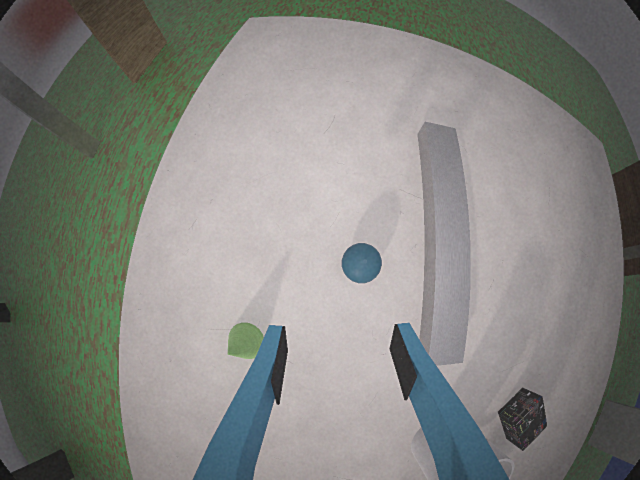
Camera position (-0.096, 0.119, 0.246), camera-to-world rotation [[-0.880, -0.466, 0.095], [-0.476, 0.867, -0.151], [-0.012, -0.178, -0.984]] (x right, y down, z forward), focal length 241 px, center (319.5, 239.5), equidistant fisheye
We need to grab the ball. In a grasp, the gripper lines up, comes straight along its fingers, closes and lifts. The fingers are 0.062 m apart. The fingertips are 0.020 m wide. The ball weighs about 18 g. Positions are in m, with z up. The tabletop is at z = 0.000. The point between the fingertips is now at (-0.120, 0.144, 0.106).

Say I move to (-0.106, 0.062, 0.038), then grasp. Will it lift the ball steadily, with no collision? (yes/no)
no

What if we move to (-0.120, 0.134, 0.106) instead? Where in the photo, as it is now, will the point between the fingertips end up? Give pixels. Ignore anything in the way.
(347, 325)

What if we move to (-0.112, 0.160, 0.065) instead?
(316, 340)

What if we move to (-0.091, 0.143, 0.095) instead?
(298, 313)

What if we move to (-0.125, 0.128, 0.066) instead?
(351, 312)

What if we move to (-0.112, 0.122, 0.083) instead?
(341, 297)

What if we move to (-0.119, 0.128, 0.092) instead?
(348, 312)

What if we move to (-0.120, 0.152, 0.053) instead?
(330, 333)

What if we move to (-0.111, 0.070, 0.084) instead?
(375, 230)
